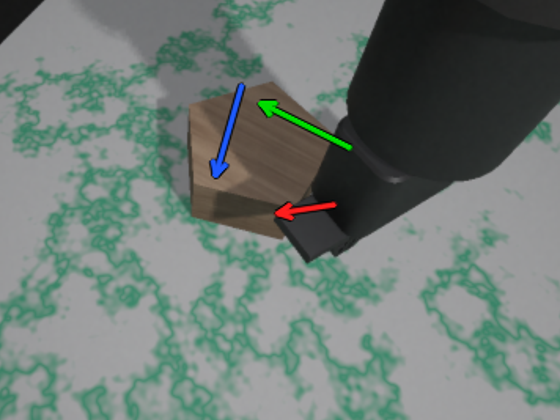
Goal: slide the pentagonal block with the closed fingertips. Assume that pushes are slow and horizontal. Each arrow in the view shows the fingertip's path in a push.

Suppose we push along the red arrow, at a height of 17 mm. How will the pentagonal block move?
It slides, and turns clockwise by about 20° (seen from above).
